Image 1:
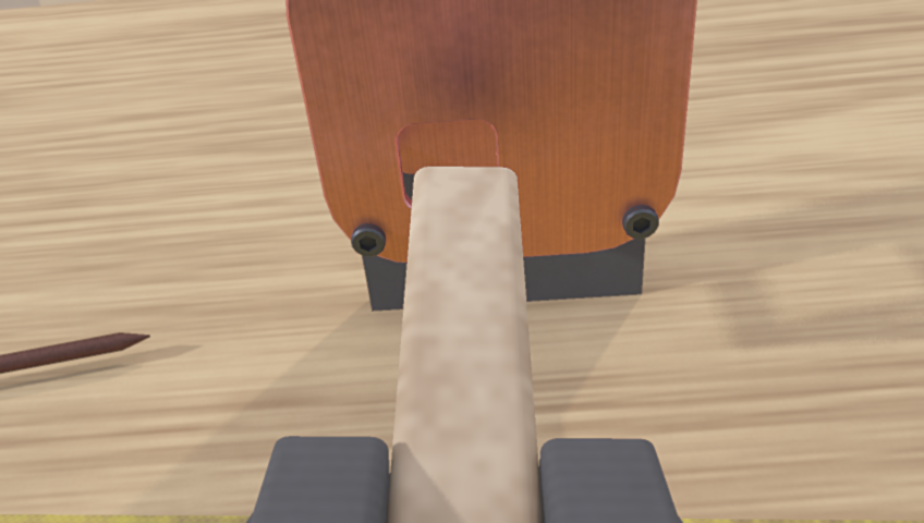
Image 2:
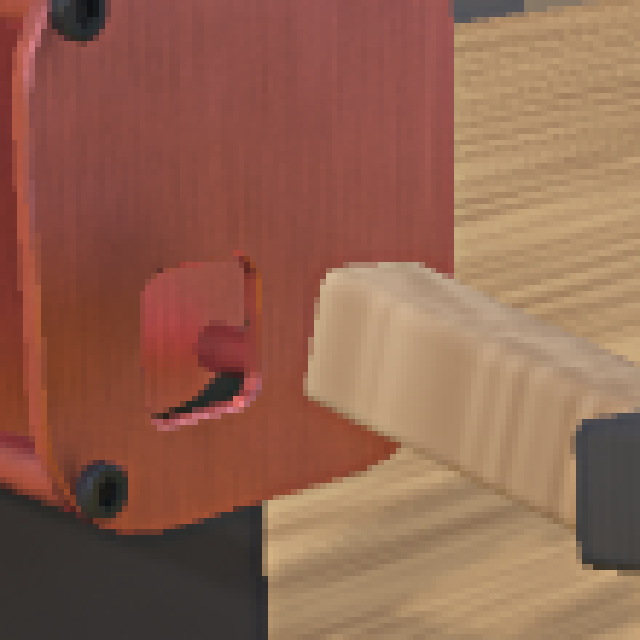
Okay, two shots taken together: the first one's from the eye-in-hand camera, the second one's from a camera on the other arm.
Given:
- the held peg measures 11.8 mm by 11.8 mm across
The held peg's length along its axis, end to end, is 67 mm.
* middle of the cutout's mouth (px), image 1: (448, 167)
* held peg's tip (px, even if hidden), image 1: (465, 204)
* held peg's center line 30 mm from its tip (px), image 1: (464, 414)
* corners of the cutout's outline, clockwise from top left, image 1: (394, 126), (494, 119), (499, 205), (406, 211)
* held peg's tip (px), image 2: (358, 328)
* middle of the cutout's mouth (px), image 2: (203, 340)
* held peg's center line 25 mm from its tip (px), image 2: (572, 430)
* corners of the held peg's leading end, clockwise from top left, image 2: (322, 272), (412, 263), (392, 382), (303, 394)
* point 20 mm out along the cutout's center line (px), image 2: (366, 385)
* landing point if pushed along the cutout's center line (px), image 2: (223, 293)
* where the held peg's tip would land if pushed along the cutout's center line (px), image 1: (464, 141)

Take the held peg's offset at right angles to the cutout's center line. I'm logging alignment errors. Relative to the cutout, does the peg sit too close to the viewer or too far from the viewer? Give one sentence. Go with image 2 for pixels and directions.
It sits too far from the viewer.

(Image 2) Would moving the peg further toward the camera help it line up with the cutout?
Yes

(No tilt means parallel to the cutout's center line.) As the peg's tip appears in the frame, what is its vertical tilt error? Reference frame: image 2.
Tip tilted up

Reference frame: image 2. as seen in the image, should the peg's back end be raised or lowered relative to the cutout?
it should be raised.

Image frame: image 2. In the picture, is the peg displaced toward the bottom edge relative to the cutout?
No

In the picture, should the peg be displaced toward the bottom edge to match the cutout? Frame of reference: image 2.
Yes

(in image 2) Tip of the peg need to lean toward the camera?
No

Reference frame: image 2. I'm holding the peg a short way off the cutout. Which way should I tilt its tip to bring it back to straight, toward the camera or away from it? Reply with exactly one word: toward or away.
away

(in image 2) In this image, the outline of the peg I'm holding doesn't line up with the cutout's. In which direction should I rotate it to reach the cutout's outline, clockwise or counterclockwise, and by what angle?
Counterclockwise, 5.2°.

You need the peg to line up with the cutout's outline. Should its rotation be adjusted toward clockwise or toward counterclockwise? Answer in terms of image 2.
It should be adjusted toward counterclockwise.

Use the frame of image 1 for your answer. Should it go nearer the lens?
No

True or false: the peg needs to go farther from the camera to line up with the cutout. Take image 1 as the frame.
True
